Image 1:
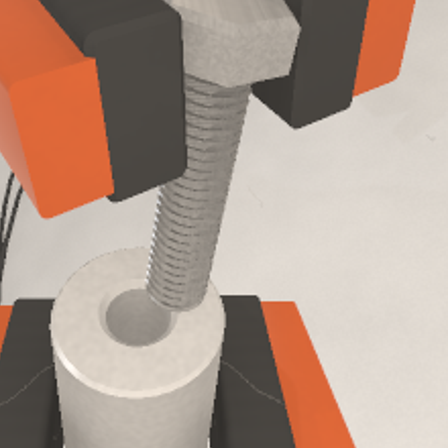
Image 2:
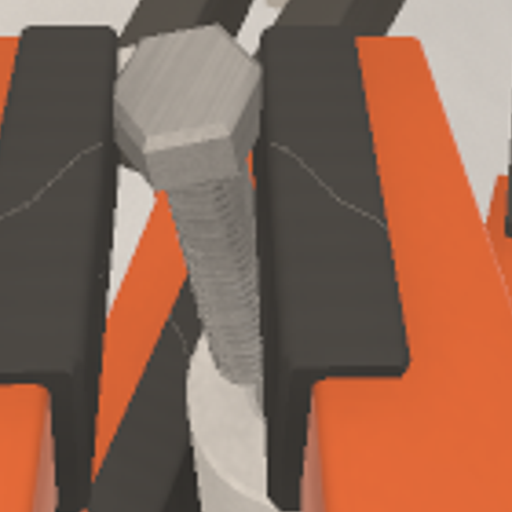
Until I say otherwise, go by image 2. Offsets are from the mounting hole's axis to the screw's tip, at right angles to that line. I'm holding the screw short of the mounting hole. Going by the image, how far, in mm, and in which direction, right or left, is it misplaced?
3 mm, left
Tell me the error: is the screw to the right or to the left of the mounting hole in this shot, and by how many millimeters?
To the left, 3 millimeters
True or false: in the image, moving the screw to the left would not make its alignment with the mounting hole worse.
False
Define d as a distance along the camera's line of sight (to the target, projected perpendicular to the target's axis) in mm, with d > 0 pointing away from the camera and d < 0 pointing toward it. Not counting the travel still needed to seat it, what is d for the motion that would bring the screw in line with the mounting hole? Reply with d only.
-1
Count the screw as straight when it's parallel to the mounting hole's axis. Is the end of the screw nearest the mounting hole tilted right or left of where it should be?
right
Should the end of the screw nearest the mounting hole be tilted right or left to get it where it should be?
left
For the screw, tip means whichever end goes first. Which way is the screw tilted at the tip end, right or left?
Right
